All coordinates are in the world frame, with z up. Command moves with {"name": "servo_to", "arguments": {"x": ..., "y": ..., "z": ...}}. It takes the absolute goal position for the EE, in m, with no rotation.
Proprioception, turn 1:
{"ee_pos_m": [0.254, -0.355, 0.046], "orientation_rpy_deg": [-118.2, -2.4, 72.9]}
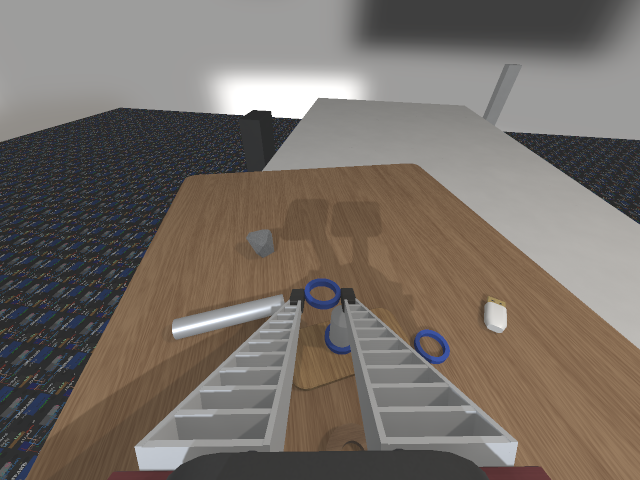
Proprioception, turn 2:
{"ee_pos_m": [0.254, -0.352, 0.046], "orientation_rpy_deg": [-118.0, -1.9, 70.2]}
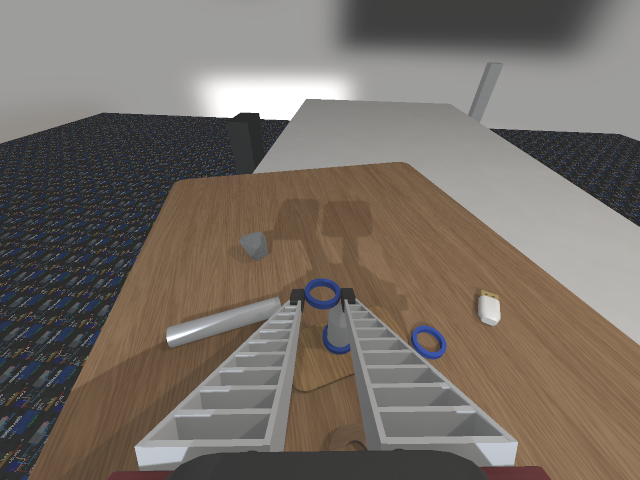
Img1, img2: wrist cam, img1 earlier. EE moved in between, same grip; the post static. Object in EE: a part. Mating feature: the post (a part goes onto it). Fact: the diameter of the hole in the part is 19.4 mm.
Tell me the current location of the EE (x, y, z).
[0.254, -0.352, 0.046]
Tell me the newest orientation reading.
[-118.0, -1.9, 70.2]
